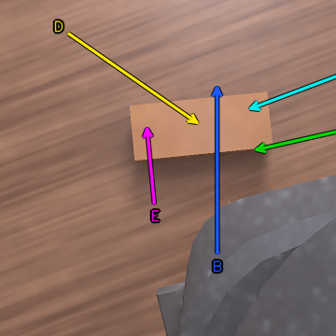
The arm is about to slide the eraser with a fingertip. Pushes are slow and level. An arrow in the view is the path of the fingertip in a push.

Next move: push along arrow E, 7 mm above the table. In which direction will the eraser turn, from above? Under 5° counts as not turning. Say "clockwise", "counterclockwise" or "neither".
clockwise
